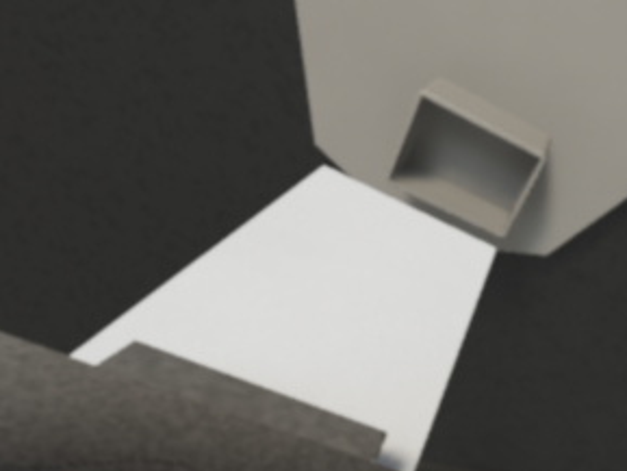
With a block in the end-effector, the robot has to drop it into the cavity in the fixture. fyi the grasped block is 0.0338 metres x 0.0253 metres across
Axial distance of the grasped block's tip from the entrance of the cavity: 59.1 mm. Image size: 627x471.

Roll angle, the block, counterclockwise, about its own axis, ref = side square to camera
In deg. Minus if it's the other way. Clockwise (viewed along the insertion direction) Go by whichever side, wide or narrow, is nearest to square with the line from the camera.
8.8
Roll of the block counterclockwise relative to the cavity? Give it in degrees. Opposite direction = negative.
-0.4
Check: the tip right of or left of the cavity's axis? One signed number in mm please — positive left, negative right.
0.9
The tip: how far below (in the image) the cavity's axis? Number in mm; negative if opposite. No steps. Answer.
-2.5
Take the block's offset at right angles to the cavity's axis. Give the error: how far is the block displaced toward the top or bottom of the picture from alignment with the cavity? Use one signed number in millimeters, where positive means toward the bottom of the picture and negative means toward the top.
-2.5 mm
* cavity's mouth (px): [464, 169]
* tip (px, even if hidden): [391, 258]
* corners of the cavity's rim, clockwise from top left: [421, 95], [541, 158], [501, 234], [388, 179]
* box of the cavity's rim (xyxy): [388, 95, 541, 234]
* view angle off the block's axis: 35.1°
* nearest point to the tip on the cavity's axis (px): [398, 269]
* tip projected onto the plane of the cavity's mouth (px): [460, 161]
